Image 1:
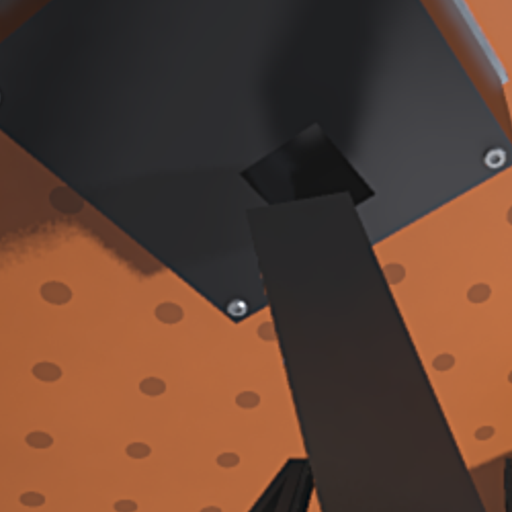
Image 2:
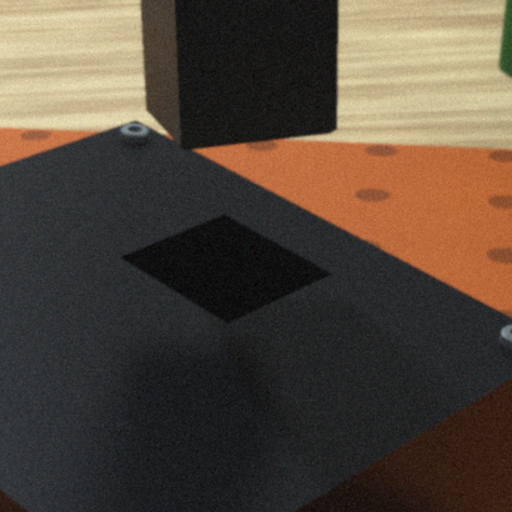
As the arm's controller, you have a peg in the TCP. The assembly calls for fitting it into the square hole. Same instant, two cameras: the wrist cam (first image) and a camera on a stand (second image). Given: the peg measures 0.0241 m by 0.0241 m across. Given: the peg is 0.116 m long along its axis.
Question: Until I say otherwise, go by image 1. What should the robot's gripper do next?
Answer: Swing the peg's rear end 11° to the left and 7° away from the viewer, pivoting on its tip. Twist it 31° anticlockwise, as seen from its rear end. Shift the peg 0.5 mm to the right and 1.0 mm away from the viewer. Then guide it straight in.
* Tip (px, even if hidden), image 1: (305, 242)
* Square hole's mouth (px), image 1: (308, 184)
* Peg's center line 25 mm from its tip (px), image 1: (324, 302)
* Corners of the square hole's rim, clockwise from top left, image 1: (238, 173), (316, 122), (376, 194), (302, 238)
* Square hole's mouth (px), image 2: (225, 265)
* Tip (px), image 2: (237, 124)
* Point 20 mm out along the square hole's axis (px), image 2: (239, 157)
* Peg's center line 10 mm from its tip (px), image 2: (236, 59)
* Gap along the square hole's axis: 25.8 mm
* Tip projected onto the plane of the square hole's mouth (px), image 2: (220, 267)
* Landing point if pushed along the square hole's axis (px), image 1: (306, 180)

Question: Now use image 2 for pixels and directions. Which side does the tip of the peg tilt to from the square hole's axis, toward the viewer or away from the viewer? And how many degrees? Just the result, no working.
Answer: 10° toward

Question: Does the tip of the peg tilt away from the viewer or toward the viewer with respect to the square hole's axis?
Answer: Toward
